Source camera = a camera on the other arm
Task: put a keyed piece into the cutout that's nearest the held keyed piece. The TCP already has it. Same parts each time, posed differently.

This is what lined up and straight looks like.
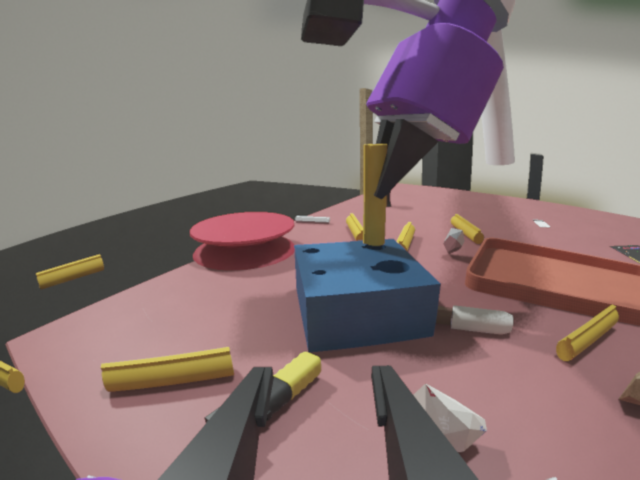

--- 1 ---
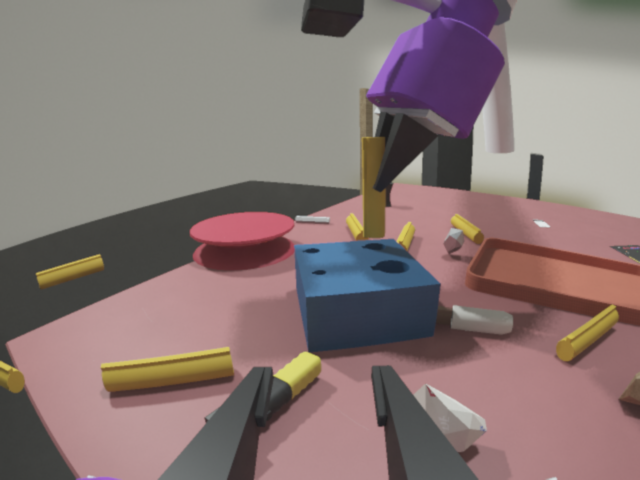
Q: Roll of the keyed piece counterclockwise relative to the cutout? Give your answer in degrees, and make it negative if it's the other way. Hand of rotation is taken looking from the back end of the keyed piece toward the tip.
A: 0.0

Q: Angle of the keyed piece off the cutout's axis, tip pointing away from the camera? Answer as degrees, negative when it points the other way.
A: -4.1

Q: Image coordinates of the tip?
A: [375, 236]

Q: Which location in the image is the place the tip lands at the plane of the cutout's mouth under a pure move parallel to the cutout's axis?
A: [375, 246]

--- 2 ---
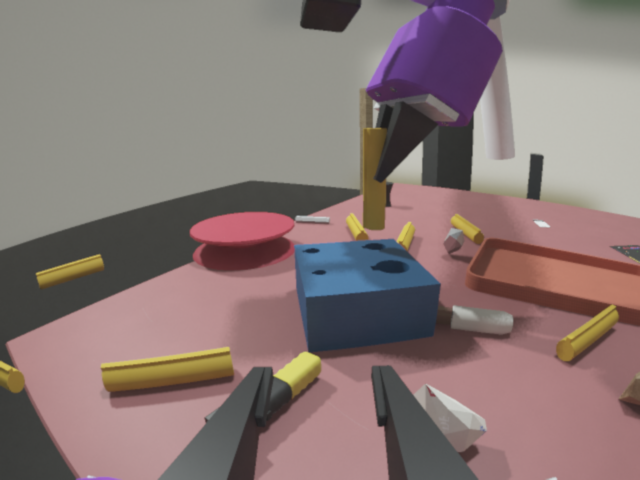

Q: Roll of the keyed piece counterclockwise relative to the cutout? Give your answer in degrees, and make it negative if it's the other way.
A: -10.8

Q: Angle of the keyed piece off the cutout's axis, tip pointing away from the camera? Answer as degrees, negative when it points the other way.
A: 0.0

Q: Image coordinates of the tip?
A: [375, 228]

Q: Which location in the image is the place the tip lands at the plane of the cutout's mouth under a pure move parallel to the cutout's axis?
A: [374, 246]

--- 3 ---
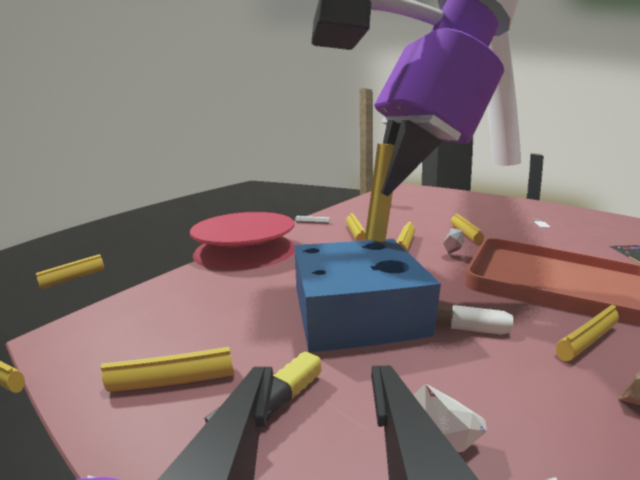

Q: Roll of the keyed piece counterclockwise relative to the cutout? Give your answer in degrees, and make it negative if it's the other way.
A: -16.9

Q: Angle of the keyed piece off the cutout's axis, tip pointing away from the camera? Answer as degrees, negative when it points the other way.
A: -6.3

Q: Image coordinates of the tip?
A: [376, 239]

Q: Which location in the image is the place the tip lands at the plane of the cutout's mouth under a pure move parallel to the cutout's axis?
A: [376, 242]
